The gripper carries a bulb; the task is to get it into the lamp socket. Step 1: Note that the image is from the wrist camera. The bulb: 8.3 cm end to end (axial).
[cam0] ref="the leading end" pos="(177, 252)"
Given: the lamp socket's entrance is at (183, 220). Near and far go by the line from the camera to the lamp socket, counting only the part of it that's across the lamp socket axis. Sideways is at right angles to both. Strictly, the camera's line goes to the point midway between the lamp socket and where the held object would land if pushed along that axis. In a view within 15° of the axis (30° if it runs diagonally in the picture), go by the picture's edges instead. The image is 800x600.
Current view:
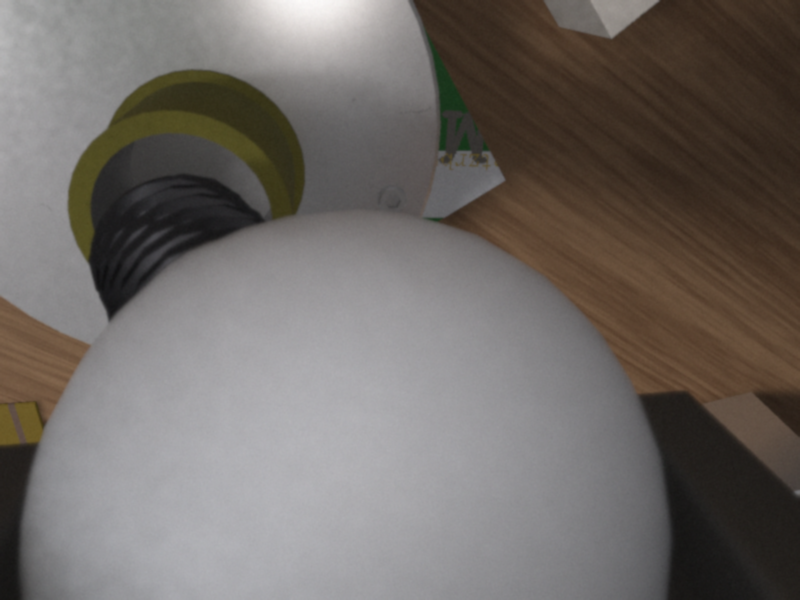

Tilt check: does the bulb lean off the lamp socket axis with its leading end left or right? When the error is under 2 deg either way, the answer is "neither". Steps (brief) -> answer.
Leading end at (177, 252)
50 mm back along its center line: (321, 453)
If it were straight, that would be at (75, 483)
The difference has a component of 214.6 px right
At about 11.08 px/mm, that's 214.6 / 11.08 = 19.4 mm
Its rear end leans asin(19.4 / 50) = 23° that way, so its leading end points left
So: left
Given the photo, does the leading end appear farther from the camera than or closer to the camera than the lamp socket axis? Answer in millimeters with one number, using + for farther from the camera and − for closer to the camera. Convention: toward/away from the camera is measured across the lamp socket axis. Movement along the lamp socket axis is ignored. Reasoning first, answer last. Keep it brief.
Leading end at (177, 252), lamp socket at (183, 220)
Gap along the axis ≈ 5.1 mm
Pushed straight in, it lands at (183, 240)
Its miss has a component of 17.8 px farther from the camera
Scale that way ≈ 5.78 px/mm
Offset = 17.8 / 5.78 = 3.1 mm
So: +3.1
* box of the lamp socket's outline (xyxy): [90, 133, 272, 298]
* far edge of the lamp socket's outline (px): (151, 290)
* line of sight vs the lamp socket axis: 23 deg
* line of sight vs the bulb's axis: 28 deg
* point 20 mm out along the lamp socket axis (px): (158, 274)
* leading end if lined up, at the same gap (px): (177, 232)
